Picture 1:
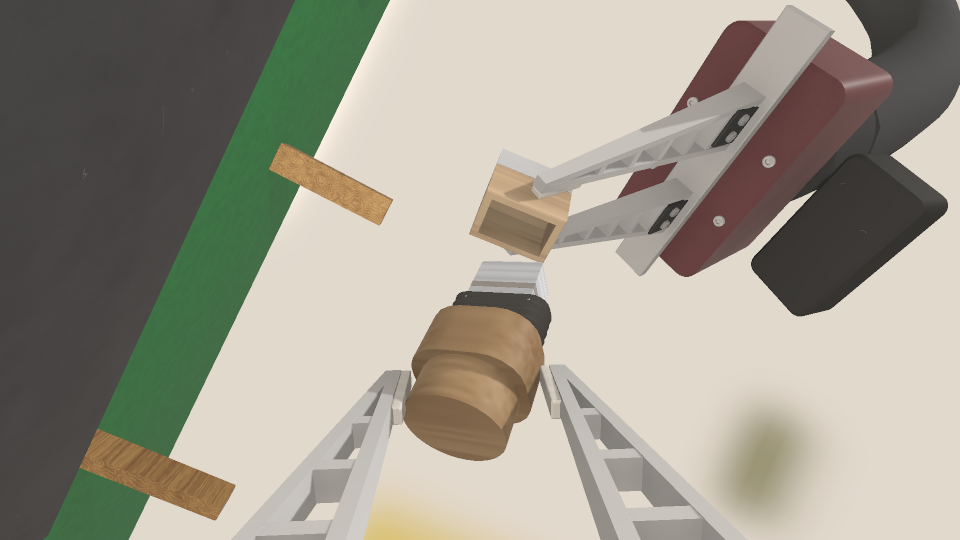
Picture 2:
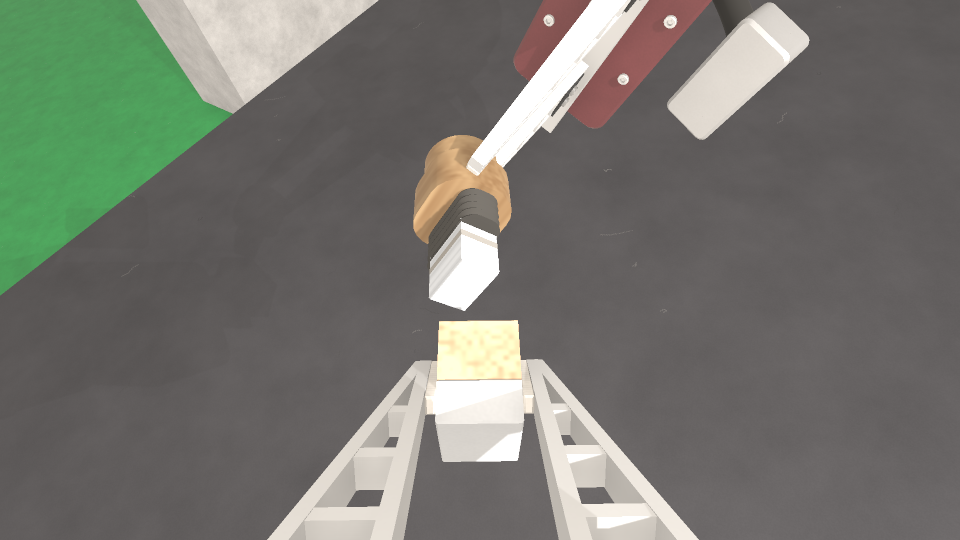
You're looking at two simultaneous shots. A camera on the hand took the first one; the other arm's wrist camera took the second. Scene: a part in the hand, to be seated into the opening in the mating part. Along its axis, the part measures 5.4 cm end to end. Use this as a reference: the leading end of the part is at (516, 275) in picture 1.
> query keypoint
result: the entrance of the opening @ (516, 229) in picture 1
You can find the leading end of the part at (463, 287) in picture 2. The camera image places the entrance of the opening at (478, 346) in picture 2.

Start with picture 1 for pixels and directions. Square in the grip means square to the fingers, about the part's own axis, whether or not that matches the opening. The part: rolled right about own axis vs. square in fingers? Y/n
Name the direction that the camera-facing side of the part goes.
No

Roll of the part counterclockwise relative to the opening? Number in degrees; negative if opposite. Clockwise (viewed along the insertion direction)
32

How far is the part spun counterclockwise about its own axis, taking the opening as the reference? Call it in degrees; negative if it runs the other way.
32

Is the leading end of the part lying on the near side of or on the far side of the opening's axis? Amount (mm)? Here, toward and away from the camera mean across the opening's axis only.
Far side, 4.7 mm

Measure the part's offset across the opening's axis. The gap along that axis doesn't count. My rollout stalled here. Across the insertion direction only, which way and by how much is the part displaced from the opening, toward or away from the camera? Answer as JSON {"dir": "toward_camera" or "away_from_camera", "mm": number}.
{"dir": "away_from_camera", "mm": 4.7}

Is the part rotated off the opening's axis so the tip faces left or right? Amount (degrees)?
Right, 6°

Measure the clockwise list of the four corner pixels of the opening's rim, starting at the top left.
(491, 199), (556, 225), (538, 256), (477, 232)

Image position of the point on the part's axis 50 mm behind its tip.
(459, 413)

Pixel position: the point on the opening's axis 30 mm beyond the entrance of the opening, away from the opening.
(497, 294)

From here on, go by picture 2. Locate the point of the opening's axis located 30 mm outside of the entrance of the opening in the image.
(477, 256)

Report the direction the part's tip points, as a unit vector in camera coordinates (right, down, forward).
[0.04, 0.74, -0.68]

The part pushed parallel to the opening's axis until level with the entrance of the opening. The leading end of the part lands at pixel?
(462, 337)

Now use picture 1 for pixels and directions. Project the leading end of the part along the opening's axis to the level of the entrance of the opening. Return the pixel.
(524, 243)
